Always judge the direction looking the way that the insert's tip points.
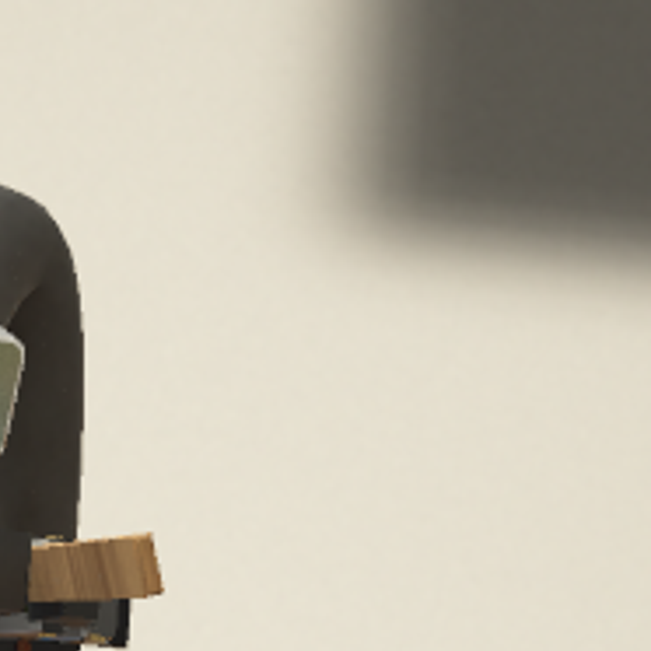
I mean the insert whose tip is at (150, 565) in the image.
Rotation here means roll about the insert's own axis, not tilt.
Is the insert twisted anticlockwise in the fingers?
no
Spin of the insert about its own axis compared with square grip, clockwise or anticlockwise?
clockwise
